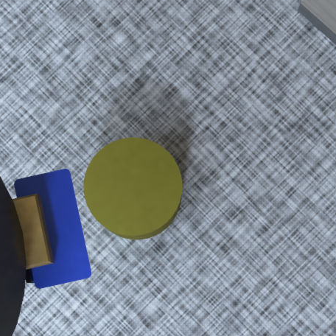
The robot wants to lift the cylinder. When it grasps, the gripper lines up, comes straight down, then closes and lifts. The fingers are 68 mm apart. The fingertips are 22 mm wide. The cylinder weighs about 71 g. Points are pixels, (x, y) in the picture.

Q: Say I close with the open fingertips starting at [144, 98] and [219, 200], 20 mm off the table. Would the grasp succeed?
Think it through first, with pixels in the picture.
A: Way in: clear.
The fingers overlap it by 20 mm from their tips.
They only catch its edge, so the first finger pushes it aside.
Answer: No
